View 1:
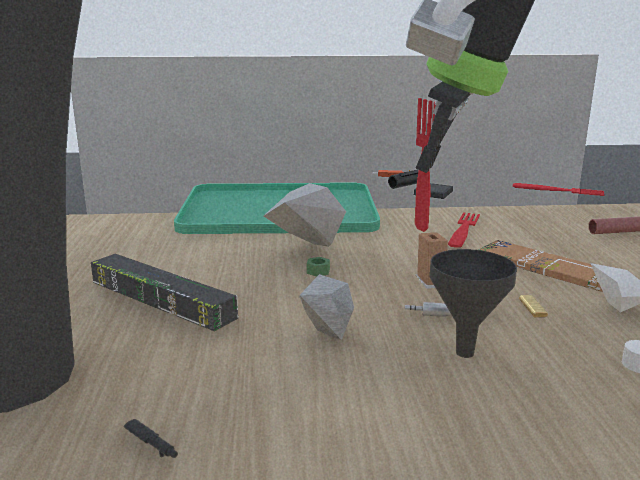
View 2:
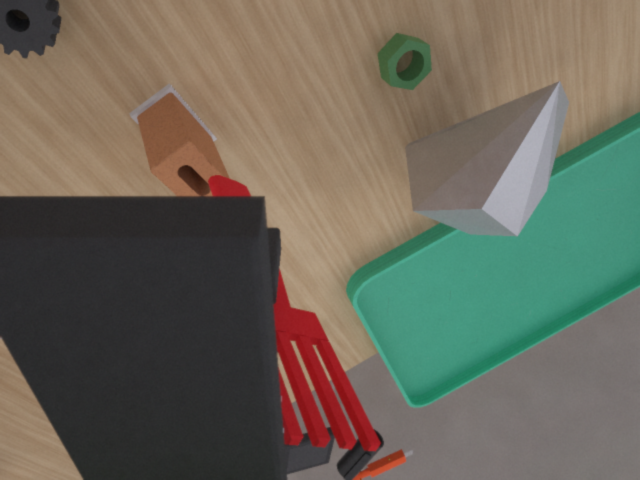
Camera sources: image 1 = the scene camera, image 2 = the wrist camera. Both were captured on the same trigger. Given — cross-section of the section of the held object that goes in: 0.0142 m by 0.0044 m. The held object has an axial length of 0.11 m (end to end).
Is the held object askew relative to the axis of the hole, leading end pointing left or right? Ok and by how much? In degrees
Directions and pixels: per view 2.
Right, 1°
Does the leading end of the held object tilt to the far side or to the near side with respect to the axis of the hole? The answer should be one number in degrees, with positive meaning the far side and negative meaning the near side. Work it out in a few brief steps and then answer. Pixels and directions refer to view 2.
If it were straight, the held object would be seen about 36° from end-on
It's seen about 25° from end-on
Its back end leans 36 - 25 = 11° to the near side, so its leading end points to the far side
=> +11
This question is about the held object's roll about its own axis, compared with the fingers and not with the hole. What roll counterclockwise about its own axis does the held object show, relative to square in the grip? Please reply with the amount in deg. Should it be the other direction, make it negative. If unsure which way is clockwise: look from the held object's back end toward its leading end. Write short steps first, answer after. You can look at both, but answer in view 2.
Across its leading end, its midline runs from (214, 177) to (237, 185)
Square in the fingers, that would run from (214, 183) to (238, 179)
So it's rolled about 31° clockwise
=> -31
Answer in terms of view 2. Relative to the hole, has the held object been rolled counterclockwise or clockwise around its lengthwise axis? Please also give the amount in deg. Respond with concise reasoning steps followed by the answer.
Across its leading end, its midline runs from (214, 177) to (237, 185)
Matched to the hole, that would run from (218, 172) to (233, 189)
So it's rolled about 29° counterclockwise
=> Counterclockwise, 29°
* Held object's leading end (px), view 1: (421, 229)
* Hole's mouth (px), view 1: (433, 236)
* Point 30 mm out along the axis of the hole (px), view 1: (434, 201)
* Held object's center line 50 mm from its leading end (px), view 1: (424, 174)
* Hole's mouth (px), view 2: (194, 180)
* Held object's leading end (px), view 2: (226, 181)
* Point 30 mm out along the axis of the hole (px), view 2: (213, 234)
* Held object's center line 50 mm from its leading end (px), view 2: (257, 257)
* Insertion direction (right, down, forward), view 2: [-0.37, -0.63, 0.68]
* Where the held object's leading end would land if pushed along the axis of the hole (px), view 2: (222, 172)
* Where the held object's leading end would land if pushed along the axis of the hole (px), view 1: (421, 236)
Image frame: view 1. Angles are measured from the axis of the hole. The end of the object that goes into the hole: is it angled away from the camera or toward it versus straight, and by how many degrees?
Away from the camera, 11°
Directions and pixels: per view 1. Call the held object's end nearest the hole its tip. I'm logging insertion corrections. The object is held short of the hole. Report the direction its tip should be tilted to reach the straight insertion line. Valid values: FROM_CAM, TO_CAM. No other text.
TO_CAM
